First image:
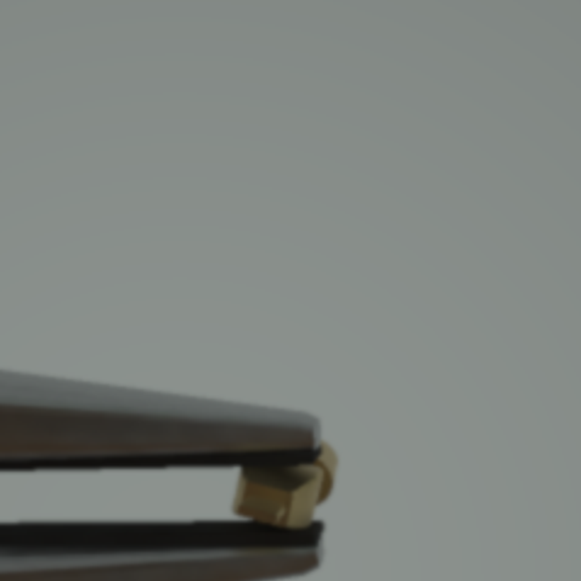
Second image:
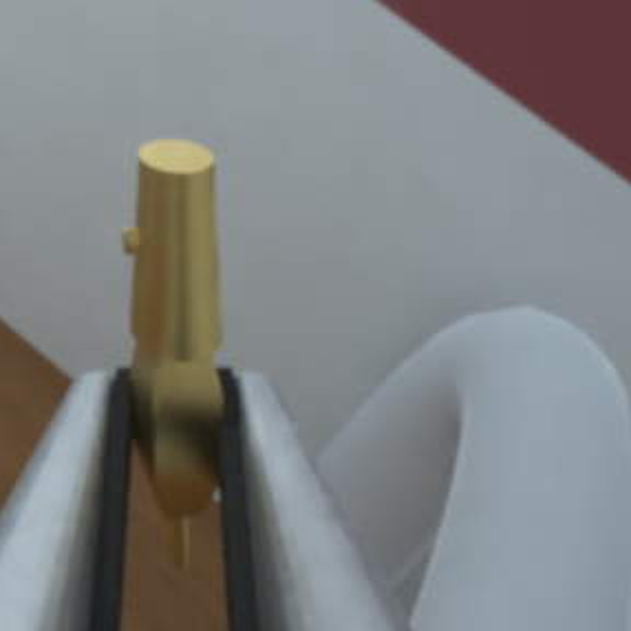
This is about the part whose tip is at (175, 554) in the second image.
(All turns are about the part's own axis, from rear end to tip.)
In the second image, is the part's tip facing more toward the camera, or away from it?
Away
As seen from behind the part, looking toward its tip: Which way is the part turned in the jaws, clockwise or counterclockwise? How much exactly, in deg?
Counterclockwise, 15°
